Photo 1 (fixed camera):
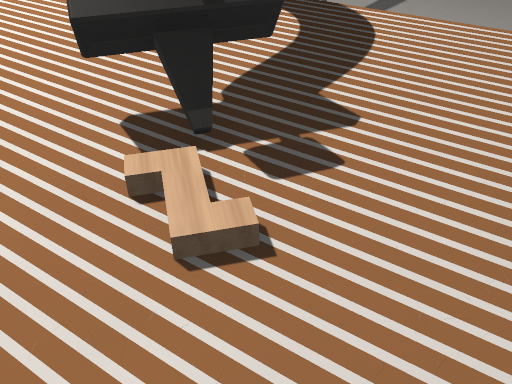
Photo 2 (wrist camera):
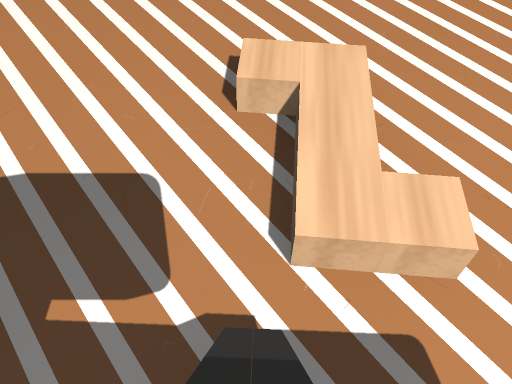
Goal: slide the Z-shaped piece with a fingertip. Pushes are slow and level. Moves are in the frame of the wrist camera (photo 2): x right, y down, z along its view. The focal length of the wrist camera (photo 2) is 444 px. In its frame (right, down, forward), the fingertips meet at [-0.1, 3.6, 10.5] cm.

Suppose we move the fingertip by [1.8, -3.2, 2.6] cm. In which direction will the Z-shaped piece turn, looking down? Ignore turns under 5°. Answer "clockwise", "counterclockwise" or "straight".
straight

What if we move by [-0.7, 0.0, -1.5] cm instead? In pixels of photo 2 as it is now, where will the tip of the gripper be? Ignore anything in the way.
[219, 370]
